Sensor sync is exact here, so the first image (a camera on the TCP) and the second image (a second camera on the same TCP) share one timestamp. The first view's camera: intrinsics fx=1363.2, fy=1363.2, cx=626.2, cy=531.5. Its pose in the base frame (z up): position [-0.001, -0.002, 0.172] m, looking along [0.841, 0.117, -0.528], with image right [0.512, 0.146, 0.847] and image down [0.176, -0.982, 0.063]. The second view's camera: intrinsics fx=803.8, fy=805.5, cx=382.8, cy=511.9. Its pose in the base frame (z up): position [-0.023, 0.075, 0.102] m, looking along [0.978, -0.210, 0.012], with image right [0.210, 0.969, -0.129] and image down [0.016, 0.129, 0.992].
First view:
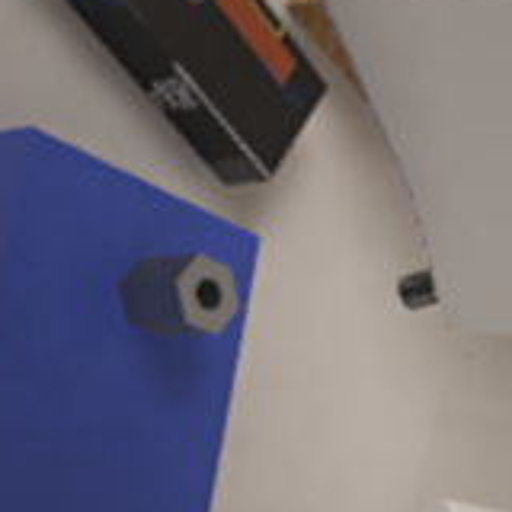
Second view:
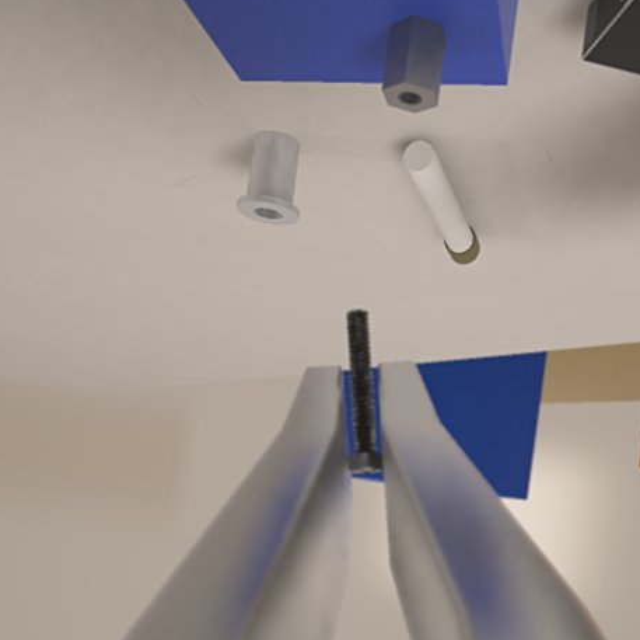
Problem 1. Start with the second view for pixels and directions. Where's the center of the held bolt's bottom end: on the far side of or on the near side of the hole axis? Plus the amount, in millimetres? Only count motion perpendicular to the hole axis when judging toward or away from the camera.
5 mm to the near side

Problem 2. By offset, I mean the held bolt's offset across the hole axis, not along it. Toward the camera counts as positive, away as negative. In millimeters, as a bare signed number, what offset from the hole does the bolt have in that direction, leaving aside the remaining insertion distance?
5

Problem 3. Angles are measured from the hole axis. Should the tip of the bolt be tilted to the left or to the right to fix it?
The tip should be tilted to the right.

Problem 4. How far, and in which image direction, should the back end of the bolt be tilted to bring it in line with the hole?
11° to the left

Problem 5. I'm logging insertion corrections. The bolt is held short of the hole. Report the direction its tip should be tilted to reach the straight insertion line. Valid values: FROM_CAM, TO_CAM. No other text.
TO_CAM
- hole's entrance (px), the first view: [208, 294]
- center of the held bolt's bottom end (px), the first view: [407, 293]
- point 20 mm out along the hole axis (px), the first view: [322, 289]
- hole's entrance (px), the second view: [409, 98]
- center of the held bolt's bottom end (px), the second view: [357, 312]
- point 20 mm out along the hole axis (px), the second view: [395, 213]
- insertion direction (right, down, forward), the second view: [0.13, -0.99, -0.01]
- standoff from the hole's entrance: 39 mm
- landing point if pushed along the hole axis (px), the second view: [387, 80]
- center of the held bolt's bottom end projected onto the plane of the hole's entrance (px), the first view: [169, 302]
